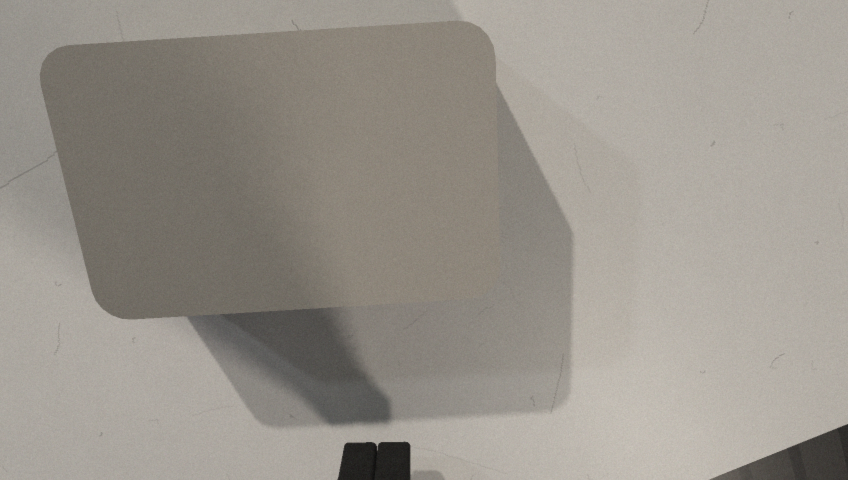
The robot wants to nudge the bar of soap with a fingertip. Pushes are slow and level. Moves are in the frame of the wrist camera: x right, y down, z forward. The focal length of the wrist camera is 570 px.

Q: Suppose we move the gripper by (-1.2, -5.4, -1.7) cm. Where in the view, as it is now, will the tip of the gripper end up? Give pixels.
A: (316, 229)

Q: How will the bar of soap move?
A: It slides along with almost no turn.
